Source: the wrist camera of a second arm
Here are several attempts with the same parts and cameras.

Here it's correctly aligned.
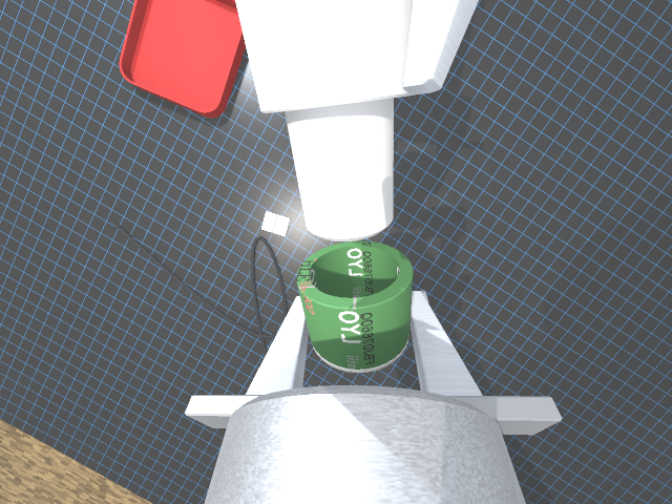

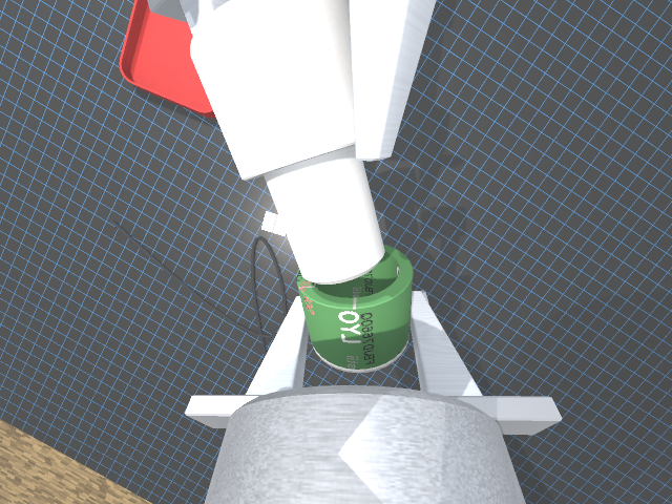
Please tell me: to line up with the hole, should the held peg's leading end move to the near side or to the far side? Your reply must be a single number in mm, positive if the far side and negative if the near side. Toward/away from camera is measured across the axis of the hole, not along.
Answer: 6.6

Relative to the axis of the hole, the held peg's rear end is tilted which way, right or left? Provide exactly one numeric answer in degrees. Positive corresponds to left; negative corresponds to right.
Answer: 10
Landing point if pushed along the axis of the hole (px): [345, 279]
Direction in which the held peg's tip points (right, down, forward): [0.28, 0.89, 0.35]

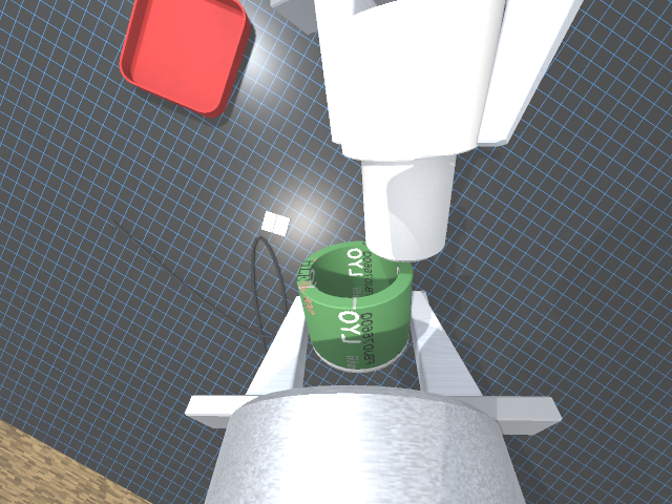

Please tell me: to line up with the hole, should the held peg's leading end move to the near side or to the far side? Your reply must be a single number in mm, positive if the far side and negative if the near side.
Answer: -8.9

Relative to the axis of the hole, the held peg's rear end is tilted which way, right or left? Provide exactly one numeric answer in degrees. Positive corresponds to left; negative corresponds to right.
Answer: 0
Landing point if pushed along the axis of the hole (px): [403, 254]
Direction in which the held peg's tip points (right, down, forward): [0.10, 0.85, 0.52]

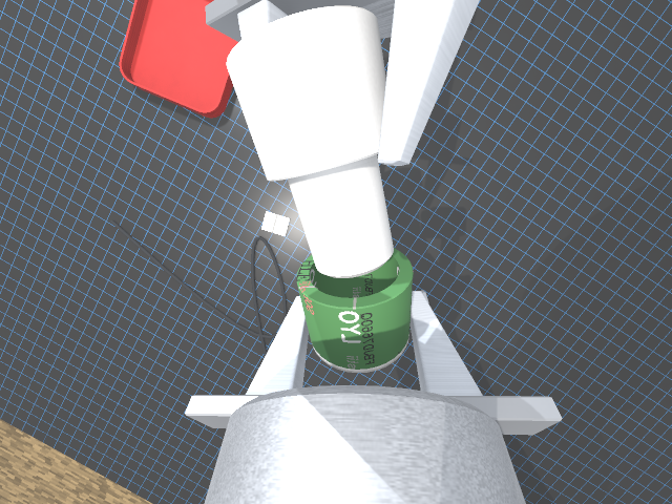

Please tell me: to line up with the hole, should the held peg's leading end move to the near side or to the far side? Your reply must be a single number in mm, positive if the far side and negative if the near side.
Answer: -0.3

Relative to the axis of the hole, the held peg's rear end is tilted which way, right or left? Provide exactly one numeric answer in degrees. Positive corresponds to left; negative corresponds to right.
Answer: 8
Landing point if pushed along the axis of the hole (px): [355, 267]
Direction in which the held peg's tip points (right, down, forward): [0.25, 0.88, 0.40]

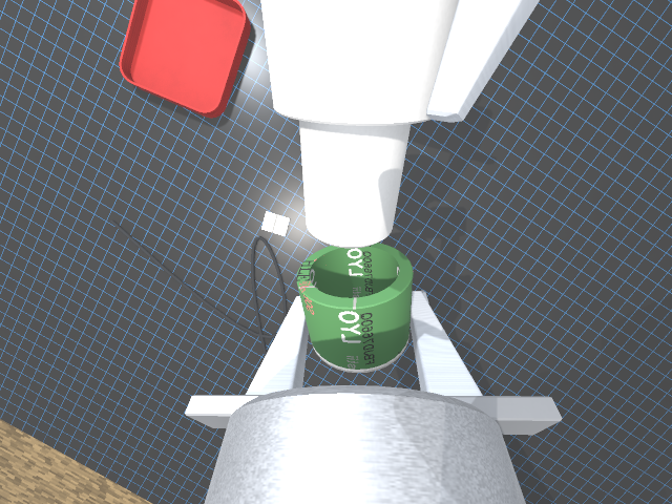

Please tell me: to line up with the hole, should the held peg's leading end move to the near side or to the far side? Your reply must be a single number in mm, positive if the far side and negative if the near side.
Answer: -0.2

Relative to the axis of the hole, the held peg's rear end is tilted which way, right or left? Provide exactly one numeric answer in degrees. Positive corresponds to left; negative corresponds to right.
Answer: -7
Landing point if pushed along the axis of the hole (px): [352, 267]
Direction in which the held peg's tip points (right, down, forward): [-0.02, 0.79, 0.62]

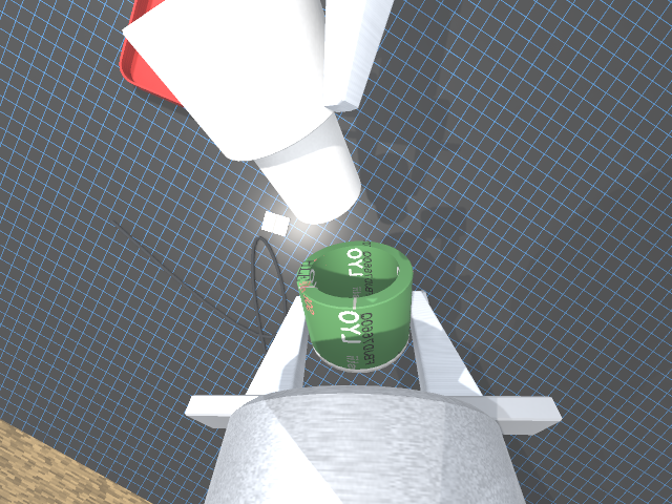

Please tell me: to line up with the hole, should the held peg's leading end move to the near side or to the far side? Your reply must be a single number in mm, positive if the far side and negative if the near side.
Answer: -19.7

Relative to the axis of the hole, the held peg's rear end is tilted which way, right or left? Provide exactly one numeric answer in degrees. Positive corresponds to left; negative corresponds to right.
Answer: 16
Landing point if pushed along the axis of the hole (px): [333, 244]
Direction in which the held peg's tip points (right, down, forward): [0.35, 0.53, 0.77]

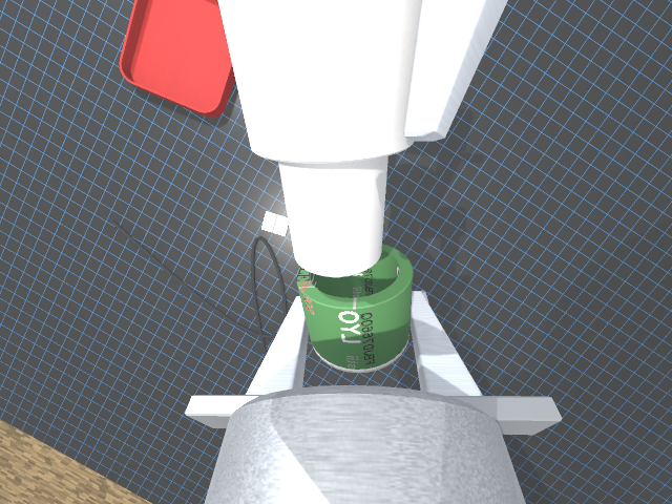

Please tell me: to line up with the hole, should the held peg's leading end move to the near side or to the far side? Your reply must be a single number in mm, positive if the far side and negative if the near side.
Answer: 5.2

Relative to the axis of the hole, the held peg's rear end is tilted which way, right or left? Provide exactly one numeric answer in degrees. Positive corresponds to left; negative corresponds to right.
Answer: -4
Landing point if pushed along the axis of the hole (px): [340, 277]
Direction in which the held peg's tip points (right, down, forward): [0.04, 0.82, 0.57]

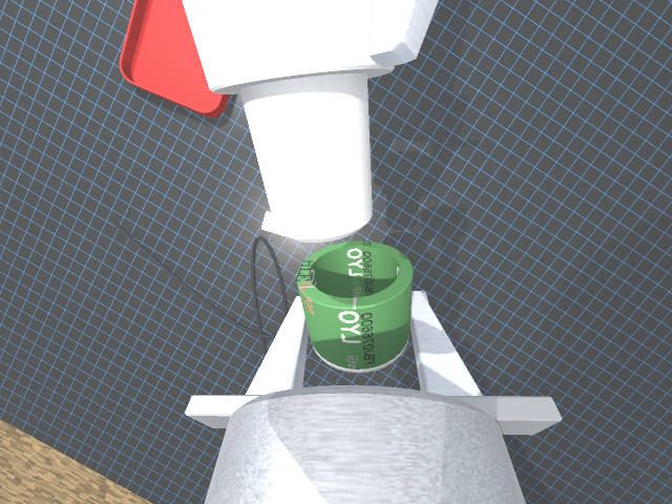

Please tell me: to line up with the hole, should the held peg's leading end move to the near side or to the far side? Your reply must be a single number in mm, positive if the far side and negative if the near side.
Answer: 7.8

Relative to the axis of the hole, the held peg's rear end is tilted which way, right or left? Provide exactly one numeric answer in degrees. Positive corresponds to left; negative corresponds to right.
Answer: 0
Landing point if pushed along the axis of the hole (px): [333, 283]
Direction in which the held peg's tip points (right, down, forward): [0.10, 0.85, 0.52]
